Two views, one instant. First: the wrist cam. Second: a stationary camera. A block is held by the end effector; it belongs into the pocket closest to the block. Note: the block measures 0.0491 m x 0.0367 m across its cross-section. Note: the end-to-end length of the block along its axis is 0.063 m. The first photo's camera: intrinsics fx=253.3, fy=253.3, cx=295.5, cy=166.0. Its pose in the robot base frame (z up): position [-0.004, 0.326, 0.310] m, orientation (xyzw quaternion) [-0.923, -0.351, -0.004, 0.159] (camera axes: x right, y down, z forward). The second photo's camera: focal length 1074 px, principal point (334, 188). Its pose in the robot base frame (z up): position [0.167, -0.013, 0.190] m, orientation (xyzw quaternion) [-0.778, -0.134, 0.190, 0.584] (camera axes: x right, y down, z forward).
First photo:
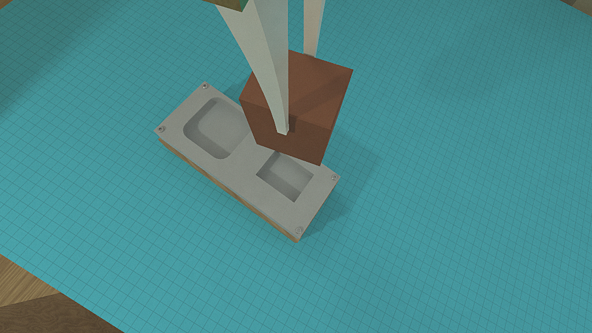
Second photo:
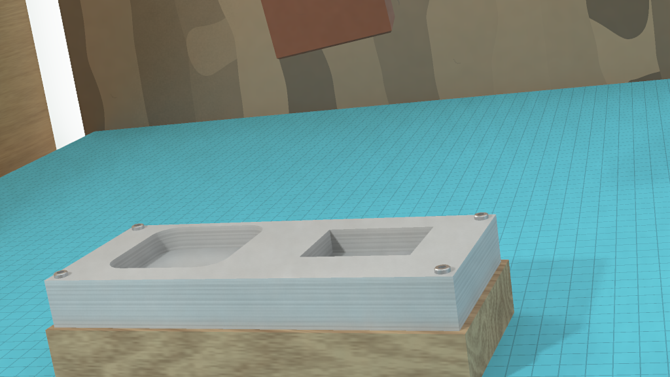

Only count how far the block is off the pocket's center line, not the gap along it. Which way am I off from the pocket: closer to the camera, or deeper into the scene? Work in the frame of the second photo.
Deeper into the scene.
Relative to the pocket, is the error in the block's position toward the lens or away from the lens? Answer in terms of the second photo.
Away from the lens
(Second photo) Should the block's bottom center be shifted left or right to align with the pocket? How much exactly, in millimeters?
Right, 0.6 mm
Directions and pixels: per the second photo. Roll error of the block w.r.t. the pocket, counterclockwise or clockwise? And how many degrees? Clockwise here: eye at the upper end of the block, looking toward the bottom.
Counterclockwise, 15°
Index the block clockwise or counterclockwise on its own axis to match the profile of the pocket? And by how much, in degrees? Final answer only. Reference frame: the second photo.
Clockwise, 15°
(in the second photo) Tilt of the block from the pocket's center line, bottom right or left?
Right
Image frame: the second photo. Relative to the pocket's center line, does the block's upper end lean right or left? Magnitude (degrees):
Left, 6°
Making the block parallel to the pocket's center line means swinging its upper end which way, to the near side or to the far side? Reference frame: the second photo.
Far side
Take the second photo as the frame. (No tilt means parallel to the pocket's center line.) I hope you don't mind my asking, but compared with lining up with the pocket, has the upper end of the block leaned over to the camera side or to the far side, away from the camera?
Camera side
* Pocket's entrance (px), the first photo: (285, 174)
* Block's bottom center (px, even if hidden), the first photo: (296, 133)
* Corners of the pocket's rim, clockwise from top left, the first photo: (276, 148), (314, 174), (294, 202), (255, 174)
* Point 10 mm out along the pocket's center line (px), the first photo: (286, 172)
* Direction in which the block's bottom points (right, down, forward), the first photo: [0.00, 0.28, 0.96]
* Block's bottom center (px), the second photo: (338, 38)
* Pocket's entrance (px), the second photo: (367, 241)
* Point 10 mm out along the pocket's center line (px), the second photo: (364, 220)
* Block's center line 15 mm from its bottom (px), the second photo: (329, 4)
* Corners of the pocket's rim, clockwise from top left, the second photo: (299, 257), (329, 229), (433, 226), (409, 255)
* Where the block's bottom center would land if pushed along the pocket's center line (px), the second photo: (365, 236)
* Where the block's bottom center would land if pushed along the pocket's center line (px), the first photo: (286, 167)
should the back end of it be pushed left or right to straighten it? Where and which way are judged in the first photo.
right
